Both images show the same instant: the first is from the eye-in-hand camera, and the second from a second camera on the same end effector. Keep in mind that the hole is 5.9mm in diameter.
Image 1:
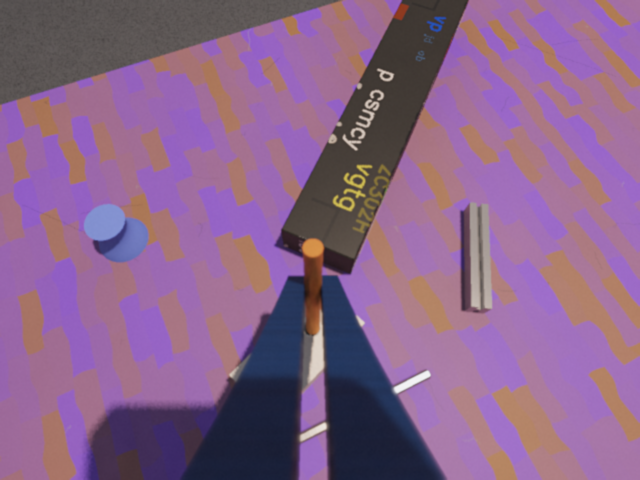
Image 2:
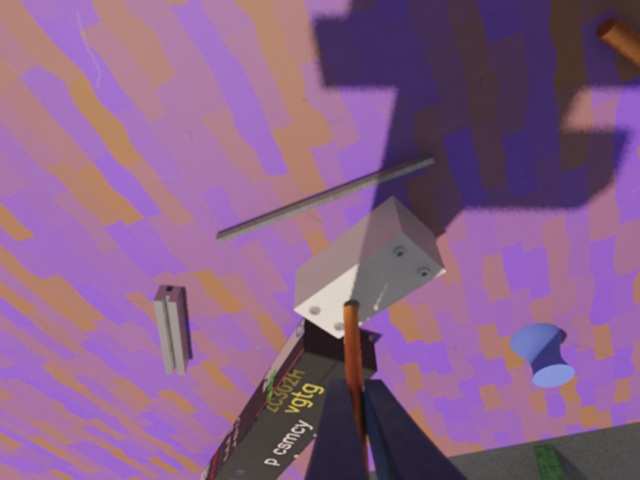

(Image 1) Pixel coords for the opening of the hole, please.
[311, 328]
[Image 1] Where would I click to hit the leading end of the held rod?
[313, 327]
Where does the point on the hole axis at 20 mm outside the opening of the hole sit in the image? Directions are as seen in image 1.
[311, 317]
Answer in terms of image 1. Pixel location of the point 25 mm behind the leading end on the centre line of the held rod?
[313, 304]
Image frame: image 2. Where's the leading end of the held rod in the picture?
[350, 309]
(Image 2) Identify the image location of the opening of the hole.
[351, 306]
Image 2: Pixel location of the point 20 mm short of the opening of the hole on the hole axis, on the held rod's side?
[355, 351]
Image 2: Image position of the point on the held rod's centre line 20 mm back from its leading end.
[353, 360]
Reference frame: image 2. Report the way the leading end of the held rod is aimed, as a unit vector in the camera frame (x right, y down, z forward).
[0.00, -0.73, 0.68]
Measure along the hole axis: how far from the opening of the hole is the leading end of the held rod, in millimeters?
2.1 mm
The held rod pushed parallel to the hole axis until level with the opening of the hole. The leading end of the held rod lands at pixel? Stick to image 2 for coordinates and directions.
[349, 305]
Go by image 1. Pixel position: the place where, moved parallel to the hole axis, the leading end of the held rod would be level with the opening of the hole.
[313, 328]
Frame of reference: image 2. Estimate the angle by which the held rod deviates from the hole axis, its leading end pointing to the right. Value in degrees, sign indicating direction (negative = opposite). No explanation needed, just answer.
+1.0
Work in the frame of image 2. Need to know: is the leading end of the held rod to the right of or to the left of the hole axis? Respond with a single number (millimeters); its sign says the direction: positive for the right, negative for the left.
-0.6
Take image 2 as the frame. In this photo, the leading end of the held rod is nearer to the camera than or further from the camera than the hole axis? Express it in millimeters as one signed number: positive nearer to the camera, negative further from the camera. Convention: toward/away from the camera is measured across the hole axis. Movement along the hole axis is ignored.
+0.3
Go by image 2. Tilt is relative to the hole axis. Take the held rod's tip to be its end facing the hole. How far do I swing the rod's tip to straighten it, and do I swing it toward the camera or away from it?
8.0°, away from the camera
